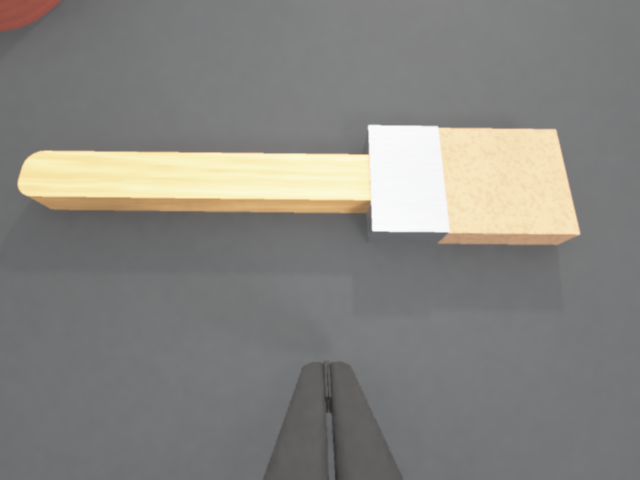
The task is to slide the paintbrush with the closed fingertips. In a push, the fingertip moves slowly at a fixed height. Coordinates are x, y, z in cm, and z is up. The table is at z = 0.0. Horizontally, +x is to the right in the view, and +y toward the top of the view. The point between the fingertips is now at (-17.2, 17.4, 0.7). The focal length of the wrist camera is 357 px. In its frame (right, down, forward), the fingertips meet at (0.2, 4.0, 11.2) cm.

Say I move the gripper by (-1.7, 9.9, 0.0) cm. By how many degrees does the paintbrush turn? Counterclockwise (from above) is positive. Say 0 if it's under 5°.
-28

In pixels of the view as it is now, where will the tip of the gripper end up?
(281, 104)

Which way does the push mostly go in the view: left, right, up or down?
up

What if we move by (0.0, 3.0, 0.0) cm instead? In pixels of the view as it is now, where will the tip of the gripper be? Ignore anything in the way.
(326, 275)
